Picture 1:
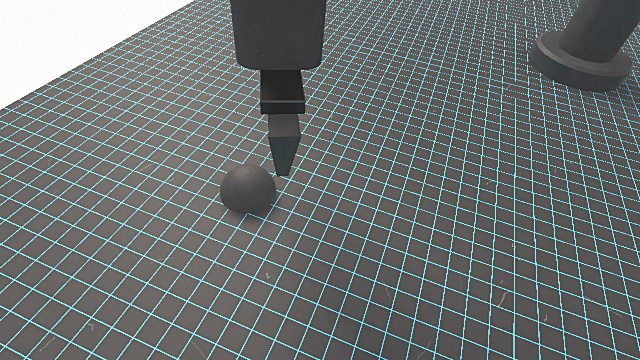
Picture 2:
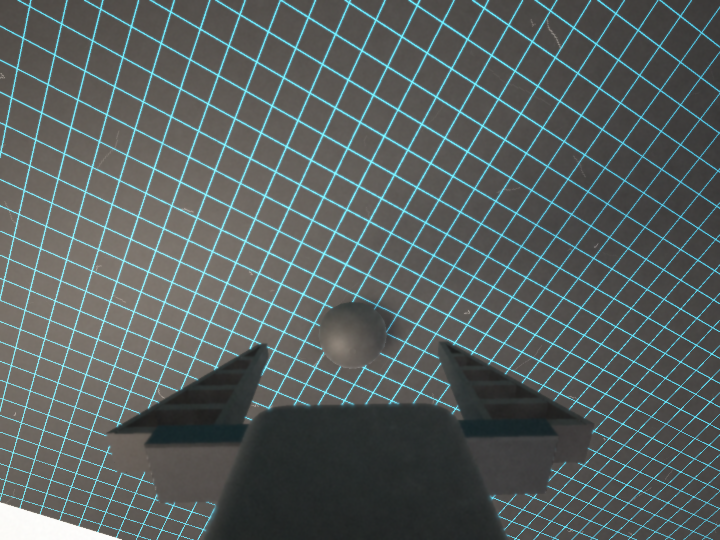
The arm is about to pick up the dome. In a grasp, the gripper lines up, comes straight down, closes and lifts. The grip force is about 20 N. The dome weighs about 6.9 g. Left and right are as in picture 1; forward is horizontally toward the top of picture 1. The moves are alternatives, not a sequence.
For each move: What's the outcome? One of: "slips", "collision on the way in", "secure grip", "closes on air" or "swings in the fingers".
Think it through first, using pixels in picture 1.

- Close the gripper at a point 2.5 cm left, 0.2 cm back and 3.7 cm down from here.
Open fingertips: (240, 144) and (237, 219)
Their height above the table: 1.2 cm
Way in: clear.
The fingers overlap it by 0.6 cm from their tips.
They meet a corner or a slope.
That's too steep for friction to hold.
Answer: slips

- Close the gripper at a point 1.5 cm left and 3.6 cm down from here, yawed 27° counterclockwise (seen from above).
Open fingertips: (234, 145) and (280, 208)
Their height above the table: 1.4 cm
Way in: clear.
The fingers overlap it by 0.4 cm from their tips.
They meet a corner or a slope.
That's too steep for friction to hold.
Answer: slips
